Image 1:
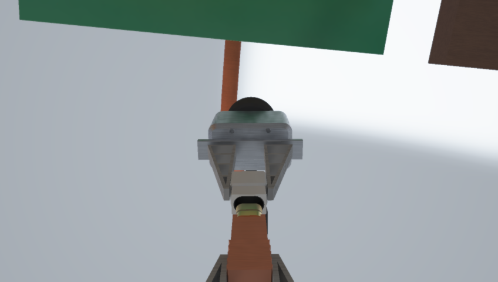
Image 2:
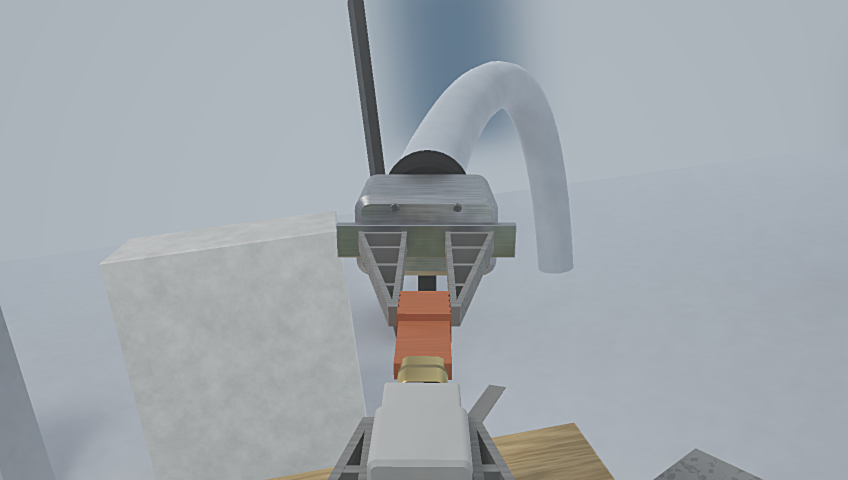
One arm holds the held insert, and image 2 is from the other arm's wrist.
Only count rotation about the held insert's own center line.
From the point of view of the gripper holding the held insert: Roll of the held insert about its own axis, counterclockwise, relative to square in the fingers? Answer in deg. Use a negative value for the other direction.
0

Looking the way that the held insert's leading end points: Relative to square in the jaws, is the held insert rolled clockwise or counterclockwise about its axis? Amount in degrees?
0°

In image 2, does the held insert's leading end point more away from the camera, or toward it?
toward
